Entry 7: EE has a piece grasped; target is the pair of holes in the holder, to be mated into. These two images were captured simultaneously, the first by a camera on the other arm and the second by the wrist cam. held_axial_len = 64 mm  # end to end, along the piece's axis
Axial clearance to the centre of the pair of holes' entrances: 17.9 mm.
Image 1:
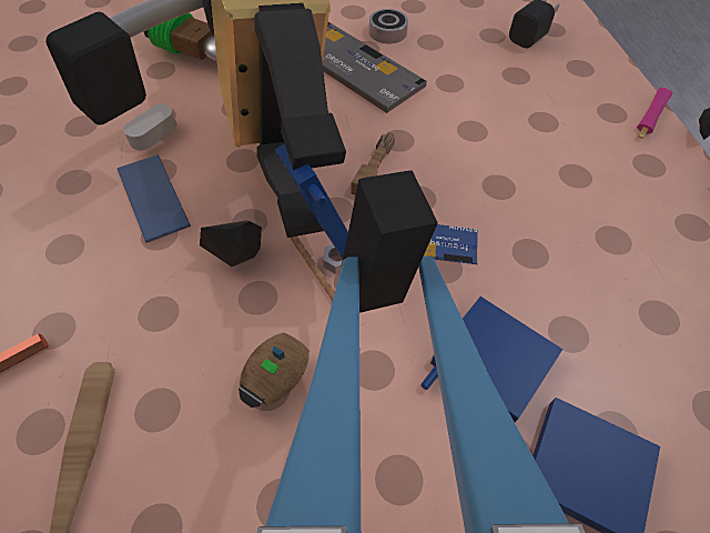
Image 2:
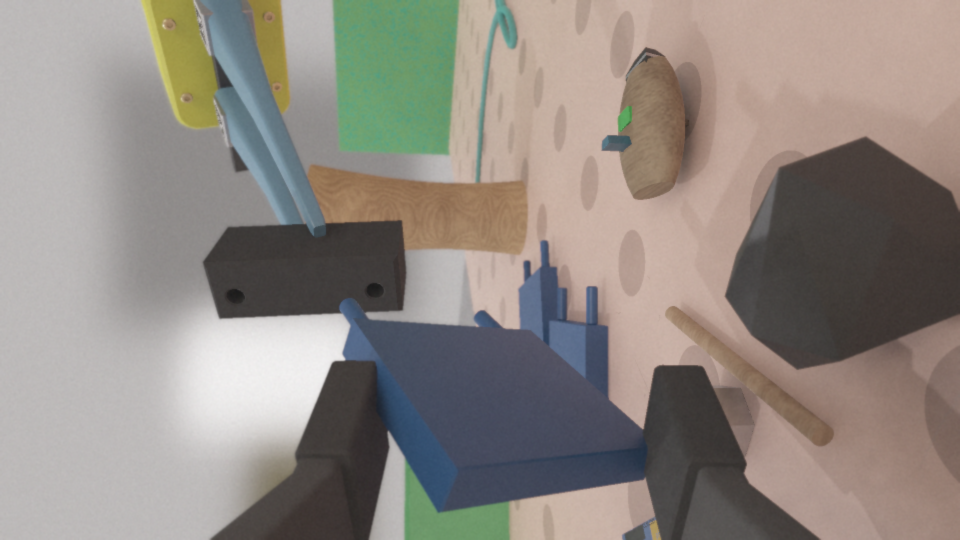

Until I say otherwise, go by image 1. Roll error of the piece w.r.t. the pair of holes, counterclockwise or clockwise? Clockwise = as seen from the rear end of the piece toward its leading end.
clockwise
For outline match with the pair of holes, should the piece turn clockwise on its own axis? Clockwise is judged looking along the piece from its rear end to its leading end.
no
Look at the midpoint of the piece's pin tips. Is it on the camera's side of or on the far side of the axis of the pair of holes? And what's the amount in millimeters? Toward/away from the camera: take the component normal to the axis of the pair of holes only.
far side, 30.6 mm
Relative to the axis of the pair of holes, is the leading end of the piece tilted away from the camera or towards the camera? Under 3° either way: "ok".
towards
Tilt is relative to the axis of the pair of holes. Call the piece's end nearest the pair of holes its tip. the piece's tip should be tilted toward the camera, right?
no
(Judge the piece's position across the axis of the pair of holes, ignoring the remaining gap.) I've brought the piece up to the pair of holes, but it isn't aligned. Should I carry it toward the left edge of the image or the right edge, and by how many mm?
The right edge, 15.7 mm
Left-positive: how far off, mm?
15.7 mm
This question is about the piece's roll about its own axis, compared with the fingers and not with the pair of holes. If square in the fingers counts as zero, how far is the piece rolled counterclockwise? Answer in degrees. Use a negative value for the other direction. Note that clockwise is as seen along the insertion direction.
-24
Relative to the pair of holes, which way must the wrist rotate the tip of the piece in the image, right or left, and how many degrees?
Left, 9 degrees
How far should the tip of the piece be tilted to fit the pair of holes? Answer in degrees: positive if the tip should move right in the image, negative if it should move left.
-9°
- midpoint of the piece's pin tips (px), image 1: [341, 235]
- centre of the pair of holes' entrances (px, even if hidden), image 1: [375, 219]
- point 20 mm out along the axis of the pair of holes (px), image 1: [359, 181]
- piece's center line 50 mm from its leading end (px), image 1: [311, 193]
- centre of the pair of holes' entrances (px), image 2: [305, 294]
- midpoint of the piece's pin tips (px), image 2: [418, 310]
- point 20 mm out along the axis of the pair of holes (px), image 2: [290, 334]
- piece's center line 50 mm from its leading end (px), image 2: [522, 427]
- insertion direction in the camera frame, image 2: [-0.06, -0.50, 0.86]
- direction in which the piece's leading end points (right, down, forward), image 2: [-0.50, -0.42, 0.76]
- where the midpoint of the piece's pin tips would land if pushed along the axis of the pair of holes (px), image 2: [420, 276]
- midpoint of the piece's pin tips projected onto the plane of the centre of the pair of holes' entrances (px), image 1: [353, 267]
